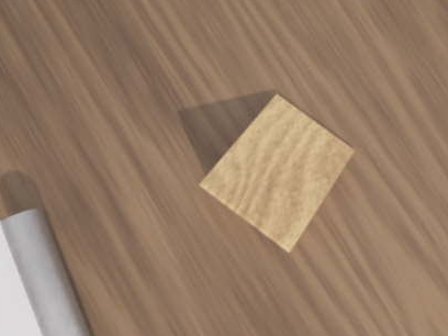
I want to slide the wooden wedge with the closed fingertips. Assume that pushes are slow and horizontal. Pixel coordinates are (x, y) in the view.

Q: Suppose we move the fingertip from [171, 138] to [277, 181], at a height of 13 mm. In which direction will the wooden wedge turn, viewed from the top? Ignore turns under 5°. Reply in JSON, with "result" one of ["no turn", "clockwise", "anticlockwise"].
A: {"result": "no turn"}
